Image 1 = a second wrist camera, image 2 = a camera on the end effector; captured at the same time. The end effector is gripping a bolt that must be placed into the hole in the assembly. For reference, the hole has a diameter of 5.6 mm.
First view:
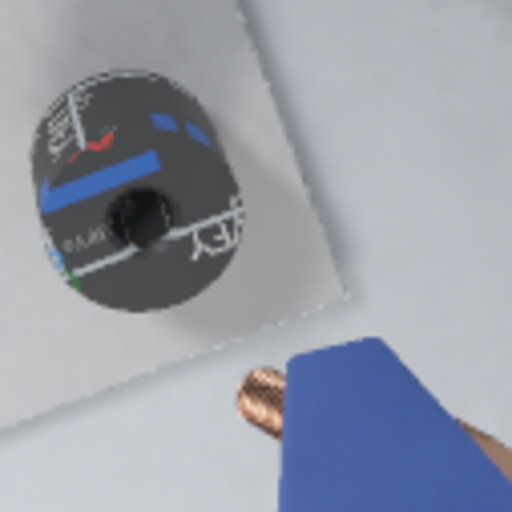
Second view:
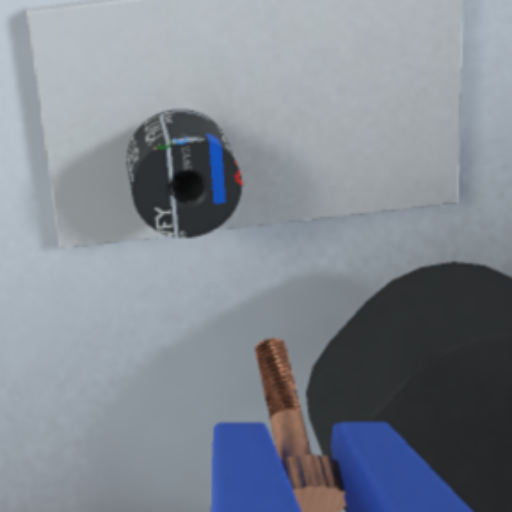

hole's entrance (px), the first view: (143, 221)
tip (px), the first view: (258, 394)
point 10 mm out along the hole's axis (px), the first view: (159, 276)
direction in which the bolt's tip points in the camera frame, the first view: [-0.42, -0.13, 0.90]
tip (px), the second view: (270, 346)
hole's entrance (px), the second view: (187, 188)
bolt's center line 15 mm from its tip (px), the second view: (295, 457)
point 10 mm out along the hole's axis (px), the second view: (195, 216)
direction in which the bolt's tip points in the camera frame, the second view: [-0.07, -0.73, 0.68]
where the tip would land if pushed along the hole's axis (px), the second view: (222, 211)
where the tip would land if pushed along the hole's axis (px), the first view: (172, 149)
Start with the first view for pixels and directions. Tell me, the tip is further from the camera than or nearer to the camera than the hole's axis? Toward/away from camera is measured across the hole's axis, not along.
nearer
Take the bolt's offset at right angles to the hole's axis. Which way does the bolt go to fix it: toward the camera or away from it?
Away from the camera, 5.6 mm.
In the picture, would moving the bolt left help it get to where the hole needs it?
Yes
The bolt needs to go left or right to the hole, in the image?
Left
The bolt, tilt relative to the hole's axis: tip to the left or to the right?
left
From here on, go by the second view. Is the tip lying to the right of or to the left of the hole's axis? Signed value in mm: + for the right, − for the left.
4.2
